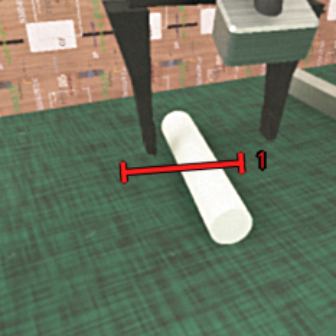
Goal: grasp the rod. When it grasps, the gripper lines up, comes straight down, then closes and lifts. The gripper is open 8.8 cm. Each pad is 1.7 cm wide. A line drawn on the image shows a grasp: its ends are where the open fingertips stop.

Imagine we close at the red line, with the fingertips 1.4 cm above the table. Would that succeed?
Yes.
